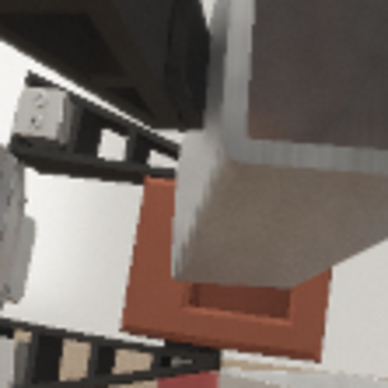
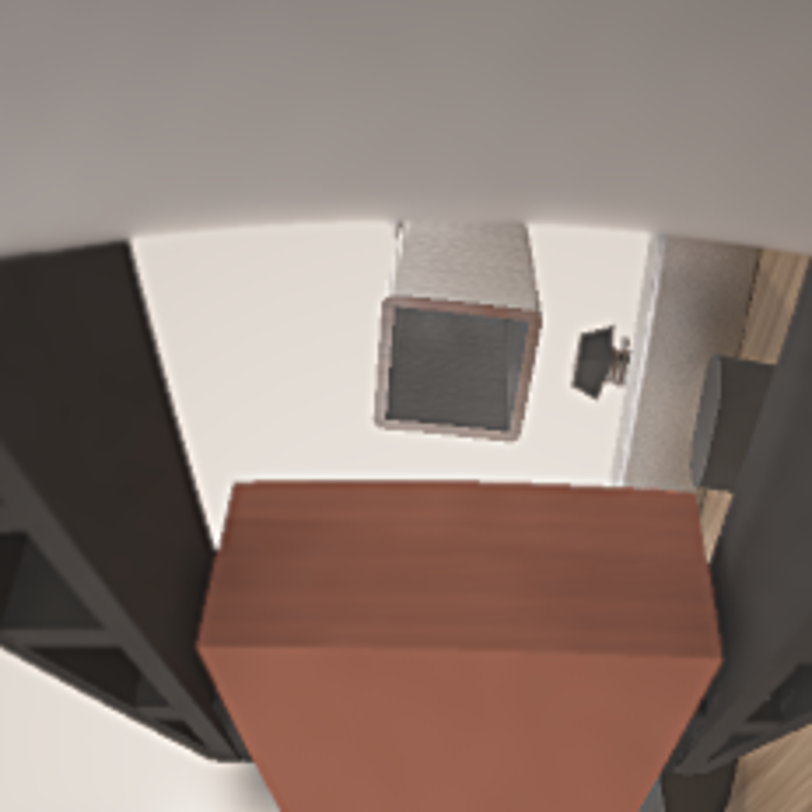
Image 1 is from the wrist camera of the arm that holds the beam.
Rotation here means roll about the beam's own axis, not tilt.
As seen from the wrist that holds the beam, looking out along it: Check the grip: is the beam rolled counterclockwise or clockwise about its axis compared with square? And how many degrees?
0°
